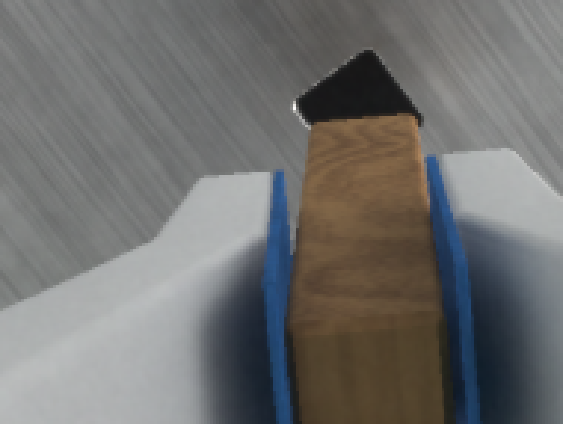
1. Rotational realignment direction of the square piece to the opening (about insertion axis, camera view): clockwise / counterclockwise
counterclockwise
